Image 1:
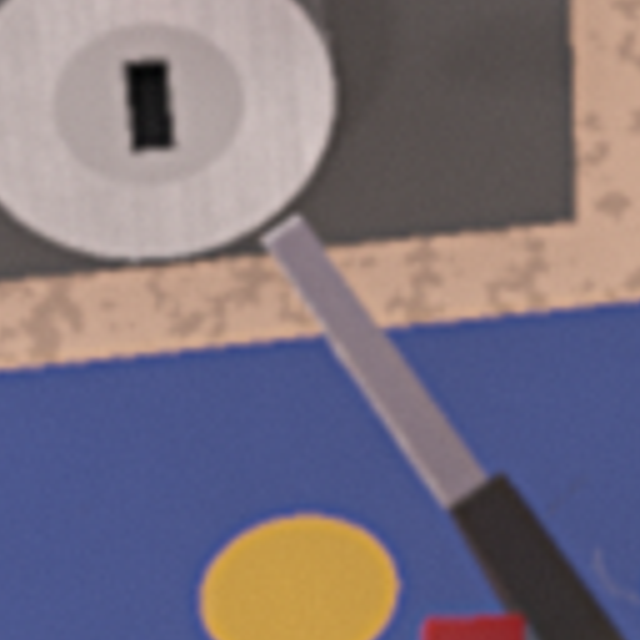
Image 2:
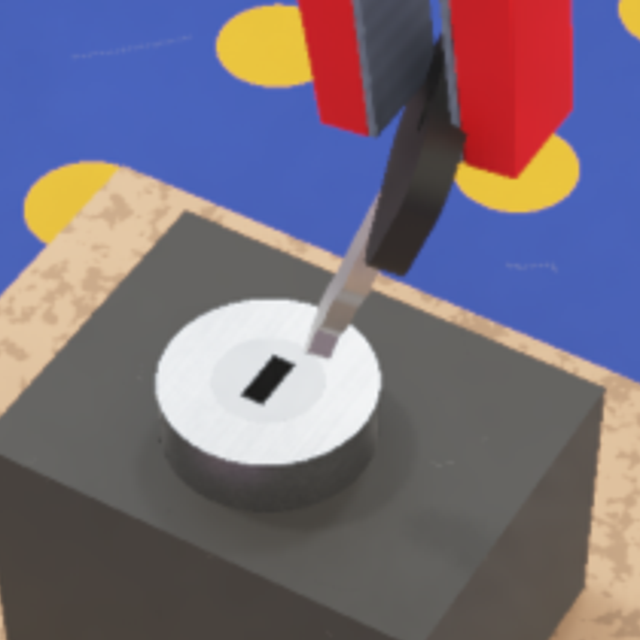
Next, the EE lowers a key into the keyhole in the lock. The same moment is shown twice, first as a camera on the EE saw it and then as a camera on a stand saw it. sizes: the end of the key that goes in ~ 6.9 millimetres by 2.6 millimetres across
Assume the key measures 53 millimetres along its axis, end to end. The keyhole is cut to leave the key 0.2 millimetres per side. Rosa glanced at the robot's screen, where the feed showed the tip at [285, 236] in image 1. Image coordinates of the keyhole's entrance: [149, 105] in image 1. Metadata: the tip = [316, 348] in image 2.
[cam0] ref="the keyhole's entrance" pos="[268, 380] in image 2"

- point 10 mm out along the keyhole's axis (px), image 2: [266, 318]
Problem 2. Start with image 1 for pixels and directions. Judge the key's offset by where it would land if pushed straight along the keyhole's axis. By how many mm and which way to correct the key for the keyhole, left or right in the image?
8.4 mm left
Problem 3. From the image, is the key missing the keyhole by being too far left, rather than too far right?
No
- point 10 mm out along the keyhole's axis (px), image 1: [151, 185]
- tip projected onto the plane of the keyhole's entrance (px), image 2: [317, 427]
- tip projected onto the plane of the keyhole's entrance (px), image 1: [276, 133]
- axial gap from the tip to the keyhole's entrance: 12.8 mm
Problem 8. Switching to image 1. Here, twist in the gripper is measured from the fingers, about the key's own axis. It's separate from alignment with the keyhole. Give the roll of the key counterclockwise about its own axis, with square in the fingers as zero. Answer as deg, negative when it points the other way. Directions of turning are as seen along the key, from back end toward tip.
18.0
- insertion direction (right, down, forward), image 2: [-0.02, 0.64, 0.77]
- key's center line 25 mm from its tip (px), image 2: [377, 238]
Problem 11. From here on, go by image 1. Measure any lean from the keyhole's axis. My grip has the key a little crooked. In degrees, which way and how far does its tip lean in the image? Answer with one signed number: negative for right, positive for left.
20.5°
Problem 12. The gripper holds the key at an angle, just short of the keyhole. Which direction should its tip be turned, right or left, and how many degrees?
Right, 20.5 degrees
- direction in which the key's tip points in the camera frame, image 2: [-0.27, 0.39, 0.88]
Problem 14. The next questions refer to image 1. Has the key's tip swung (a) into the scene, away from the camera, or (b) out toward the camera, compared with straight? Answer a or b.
b
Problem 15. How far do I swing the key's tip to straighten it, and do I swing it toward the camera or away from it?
5.6°, away from the camera
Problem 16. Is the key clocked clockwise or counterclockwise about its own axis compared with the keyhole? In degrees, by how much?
20.1 degrees counterclockwise
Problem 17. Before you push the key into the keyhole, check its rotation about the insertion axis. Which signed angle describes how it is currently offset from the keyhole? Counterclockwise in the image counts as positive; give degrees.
+20.1°
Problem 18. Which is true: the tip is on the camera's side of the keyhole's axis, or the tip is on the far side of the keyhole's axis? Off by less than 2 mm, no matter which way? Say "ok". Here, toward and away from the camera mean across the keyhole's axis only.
far side
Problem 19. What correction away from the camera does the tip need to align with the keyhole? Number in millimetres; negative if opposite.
-2.9
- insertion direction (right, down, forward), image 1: [-0.20, -0.44, 0.87]
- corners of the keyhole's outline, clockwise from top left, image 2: [273, 354], [297, 364], [262, 406], [238, 395]
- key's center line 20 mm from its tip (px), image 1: [417, 425]
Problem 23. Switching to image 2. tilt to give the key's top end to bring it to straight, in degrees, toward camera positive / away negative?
-16.2°
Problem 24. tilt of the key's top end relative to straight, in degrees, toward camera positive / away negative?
+16.2°
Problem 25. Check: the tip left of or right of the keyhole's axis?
right
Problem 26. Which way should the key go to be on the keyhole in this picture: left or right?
left
